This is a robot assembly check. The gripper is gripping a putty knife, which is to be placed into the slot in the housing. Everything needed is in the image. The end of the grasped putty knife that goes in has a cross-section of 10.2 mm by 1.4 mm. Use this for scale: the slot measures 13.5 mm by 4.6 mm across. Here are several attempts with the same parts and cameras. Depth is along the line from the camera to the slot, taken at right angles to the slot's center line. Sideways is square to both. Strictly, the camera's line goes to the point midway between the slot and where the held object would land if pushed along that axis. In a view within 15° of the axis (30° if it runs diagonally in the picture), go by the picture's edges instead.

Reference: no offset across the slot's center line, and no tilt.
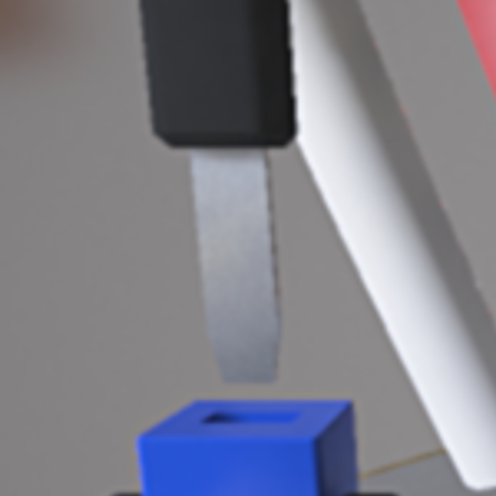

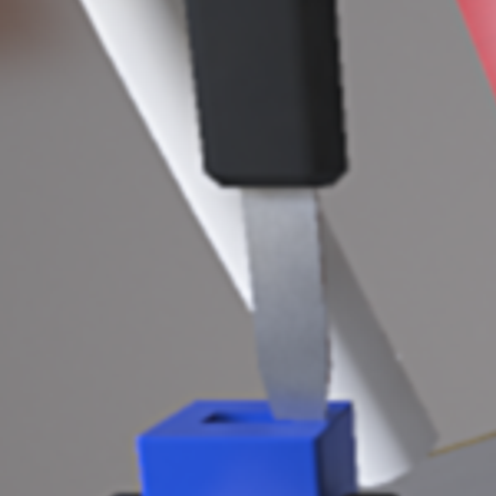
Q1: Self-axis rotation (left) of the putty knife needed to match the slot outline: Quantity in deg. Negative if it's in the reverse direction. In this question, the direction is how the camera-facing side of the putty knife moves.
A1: -2

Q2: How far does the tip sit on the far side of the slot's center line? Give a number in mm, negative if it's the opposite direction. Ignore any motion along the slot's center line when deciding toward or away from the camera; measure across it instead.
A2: -4

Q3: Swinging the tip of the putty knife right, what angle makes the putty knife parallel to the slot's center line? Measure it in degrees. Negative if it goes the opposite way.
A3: -1

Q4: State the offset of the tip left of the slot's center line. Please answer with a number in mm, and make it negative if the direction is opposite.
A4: -6

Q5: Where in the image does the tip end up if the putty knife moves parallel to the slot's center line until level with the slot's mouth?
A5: (300, 420)

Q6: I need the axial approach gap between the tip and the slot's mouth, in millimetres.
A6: 0 mm

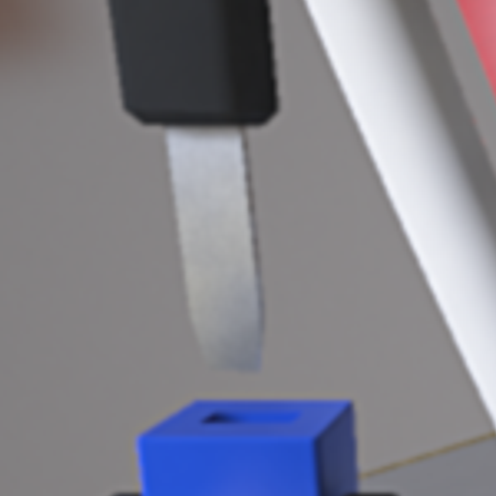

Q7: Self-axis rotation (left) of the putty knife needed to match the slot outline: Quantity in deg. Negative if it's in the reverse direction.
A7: -6

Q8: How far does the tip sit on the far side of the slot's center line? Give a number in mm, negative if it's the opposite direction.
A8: -3

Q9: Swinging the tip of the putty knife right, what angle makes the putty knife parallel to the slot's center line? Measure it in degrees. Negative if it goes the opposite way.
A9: -1

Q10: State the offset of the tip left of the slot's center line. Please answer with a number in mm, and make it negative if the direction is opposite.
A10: 2

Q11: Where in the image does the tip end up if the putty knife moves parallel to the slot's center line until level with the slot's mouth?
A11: (239, 425)

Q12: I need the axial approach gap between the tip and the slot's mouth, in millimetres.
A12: 8 mm

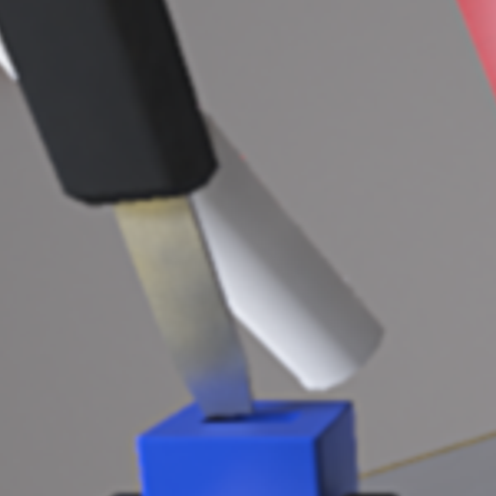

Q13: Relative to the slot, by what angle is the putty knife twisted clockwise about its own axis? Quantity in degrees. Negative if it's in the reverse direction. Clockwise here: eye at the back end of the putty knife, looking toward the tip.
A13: 3

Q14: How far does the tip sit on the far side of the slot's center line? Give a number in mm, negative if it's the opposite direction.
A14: 1

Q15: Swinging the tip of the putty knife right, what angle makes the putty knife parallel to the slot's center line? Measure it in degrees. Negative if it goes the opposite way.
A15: -12

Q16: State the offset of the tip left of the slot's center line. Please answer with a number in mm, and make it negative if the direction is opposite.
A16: 3

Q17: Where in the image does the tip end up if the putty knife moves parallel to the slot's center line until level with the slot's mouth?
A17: (230, 417)

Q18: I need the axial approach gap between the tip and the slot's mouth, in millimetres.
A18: 1 mm

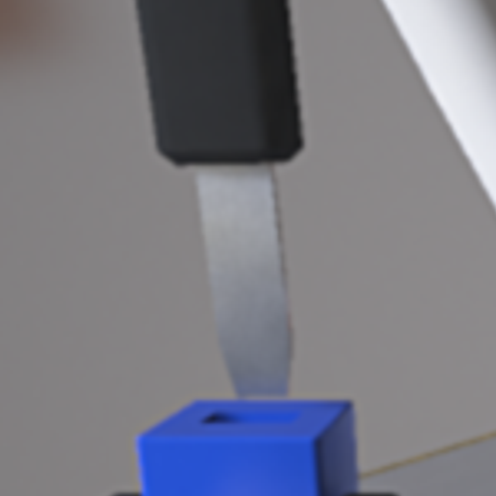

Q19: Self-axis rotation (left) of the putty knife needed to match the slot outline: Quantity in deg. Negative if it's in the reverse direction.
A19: 1

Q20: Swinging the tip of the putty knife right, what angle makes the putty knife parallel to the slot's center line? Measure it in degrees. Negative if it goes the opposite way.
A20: -2

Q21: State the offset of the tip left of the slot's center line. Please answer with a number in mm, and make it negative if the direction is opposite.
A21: -2

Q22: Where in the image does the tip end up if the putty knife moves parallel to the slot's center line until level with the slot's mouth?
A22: (264, 417)

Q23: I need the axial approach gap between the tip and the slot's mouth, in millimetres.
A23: 3 mm

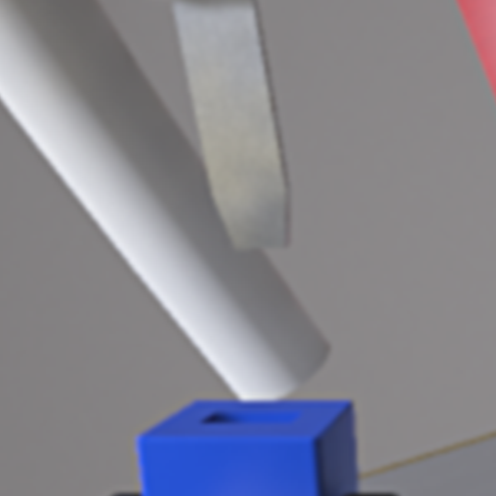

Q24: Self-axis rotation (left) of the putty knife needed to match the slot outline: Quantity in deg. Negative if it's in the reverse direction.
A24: -1

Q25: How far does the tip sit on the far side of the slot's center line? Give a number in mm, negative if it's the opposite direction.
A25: -3

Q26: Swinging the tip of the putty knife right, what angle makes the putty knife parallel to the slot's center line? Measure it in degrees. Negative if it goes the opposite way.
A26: -6

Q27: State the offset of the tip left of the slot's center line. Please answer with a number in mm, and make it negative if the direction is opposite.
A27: -3

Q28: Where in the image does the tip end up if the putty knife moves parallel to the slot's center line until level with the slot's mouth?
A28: (275, 419)

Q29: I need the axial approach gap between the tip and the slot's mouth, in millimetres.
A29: 26 mm

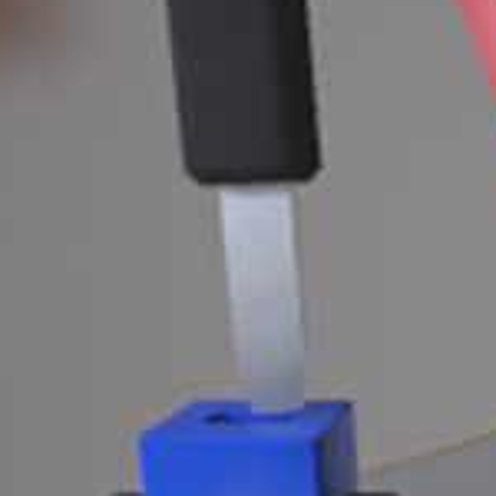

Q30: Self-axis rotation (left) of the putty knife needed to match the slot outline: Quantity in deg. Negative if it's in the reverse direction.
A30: -1

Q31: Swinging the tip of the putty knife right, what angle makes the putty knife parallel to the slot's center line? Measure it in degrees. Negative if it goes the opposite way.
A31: -1

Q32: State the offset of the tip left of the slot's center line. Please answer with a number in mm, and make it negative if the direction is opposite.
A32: -4

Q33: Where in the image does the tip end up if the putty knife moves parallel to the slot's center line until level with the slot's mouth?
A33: (278, 414)

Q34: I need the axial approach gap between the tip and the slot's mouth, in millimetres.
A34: 0 mm
